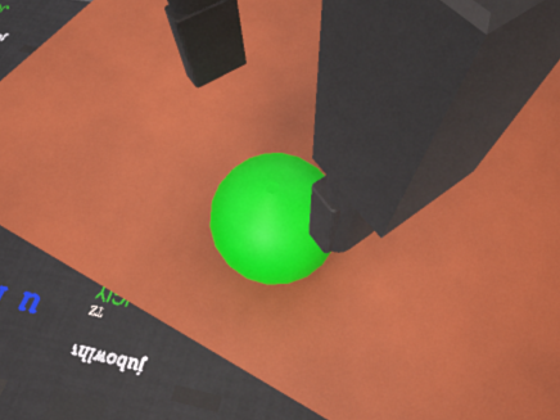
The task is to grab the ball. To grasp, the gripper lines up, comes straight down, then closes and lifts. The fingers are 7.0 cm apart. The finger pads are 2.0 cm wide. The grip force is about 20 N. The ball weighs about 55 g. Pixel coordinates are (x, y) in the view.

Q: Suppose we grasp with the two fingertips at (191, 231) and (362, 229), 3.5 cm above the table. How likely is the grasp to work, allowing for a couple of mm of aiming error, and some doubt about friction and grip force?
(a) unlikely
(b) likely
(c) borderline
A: c
